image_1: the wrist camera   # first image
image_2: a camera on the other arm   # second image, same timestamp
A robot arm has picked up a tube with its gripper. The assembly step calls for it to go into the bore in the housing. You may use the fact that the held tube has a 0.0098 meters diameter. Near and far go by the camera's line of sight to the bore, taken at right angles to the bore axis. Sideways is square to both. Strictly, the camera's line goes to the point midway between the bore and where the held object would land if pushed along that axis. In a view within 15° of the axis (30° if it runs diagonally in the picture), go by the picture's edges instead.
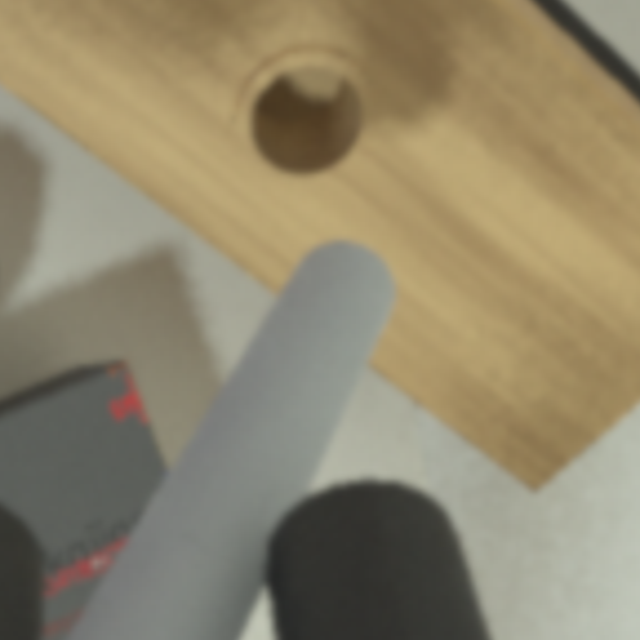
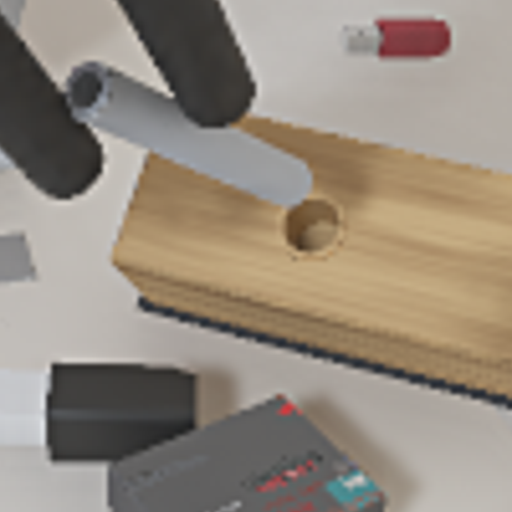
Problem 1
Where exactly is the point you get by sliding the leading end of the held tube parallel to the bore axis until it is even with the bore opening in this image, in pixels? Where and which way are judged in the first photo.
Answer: x=302, y=149
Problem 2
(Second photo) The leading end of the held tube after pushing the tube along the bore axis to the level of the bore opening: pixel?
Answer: x=315, y=238
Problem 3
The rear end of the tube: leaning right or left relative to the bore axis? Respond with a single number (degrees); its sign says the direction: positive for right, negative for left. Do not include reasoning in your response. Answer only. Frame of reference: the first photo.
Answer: -18.1
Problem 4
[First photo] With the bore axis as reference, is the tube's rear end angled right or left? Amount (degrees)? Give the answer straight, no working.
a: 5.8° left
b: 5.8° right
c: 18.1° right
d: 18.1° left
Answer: d
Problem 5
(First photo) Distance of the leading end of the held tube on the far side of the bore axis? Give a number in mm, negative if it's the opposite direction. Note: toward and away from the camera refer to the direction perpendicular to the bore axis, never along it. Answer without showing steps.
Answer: 3.0
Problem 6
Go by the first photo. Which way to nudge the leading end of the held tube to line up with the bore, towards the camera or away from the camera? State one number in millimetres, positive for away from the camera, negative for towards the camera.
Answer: -3.0
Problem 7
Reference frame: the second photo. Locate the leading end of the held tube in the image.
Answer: x=289, y=182
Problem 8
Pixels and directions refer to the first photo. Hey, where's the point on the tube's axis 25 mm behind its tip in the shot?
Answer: x=276, y=414
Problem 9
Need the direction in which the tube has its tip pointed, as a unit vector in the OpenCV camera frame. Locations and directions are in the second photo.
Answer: [0.41, 0.22, 0.89]
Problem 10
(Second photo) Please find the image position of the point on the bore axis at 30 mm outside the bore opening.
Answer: x=289, y=178
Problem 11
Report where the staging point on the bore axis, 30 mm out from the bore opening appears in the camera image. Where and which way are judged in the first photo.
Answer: x=340, y=233
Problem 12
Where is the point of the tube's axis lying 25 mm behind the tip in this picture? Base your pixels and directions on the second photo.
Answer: x=224, y=153
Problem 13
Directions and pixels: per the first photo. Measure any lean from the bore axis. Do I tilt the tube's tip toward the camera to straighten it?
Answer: Yes.
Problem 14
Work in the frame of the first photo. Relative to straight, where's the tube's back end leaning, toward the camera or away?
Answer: It's leaning toward the camera.
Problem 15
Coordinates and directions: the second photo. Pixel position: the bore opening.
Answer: x=311, y=225
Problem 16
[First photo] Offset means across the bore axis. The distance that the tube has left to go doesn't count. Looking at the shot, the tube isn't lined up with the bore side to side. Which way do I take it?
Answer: Right
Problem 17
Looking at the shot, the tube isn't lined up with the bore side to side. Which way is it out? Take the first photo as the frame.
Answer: Left
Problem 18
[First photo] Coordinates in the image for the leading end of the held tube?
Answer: x=343, y=290
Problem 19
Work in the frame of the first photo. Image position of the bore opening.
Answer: x=306, y=121
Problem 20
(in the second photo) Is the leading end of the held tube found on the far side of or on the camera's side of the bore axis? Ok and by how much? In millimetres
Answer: 3.3 mm to the camera's side
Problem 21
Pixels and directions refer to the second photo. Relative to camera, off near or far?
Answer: Near
